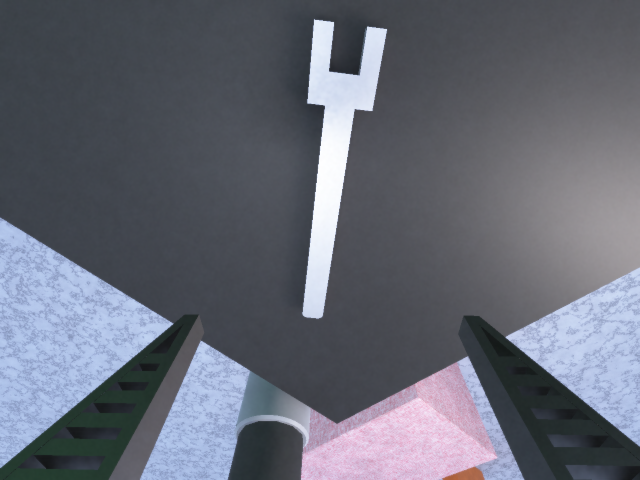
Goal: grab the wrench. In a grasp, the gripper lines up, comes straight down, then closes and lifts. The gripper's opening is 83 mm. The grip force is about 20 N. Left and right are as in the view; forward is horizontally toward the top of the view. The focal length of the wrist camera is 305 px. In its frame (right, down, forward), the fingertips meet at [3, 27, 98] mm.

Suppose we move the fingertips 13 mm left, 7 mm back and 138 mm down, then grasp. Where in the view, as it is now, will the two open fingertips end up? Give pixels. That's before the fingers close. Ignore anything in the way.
[254, 190] and [368, 189]

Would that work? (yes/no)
yes
